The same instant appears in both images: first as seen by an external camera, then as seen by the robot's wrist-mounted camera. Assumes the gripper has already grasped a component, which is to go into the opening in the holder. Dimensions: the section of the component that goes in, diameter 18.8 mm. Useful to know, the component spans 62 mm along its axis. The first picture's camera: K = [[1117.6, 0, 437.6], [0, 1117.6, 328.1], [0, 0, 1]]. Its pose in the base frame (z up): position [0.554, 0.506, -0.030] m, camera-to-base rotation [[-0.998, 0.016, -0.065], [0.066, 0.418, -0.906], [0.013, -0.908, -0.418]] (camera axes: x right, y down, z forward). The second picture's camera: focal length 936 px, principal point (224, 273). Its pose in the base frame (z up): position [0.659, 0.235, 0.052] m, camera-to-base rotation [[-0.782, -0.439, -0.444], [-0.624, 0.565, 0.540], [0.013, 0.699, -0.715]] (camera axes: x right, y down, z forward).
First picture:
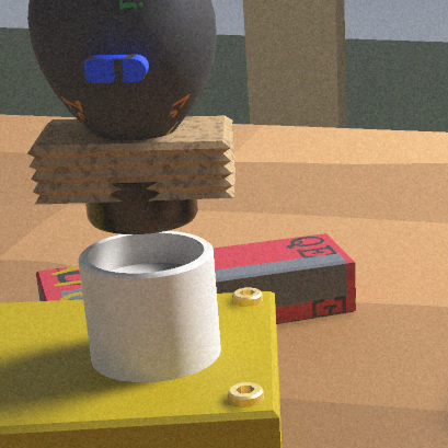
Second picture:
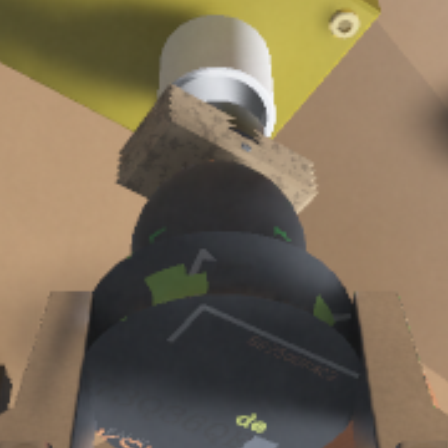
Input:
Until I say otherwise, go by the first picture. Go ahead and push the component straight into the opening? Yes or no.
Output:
Yes. It's lined up and straight, so slide it straight in.
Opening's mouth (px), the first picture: (146, 252)
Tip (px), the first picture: (143, 217)
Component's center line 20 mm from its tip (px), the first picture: (132, 103)
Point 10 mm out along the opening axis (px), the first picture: (140, 197)
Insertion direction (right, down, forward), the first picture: [-0.01, 0.91, 0.42]
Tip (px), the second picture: (217, 139)
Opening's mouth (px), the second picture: (216, 119)
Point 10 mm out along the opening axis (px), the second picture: (216, 150)
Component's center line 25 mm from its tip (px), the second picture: (218, 226)
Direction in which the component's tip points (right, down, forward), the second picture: [-0.01, -0.70, 0.71]
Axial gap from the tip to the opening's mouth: 6.5 mm
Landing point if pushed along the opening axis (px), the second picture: (216, 119)
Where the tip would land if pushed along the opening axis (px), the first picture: (147, 252)
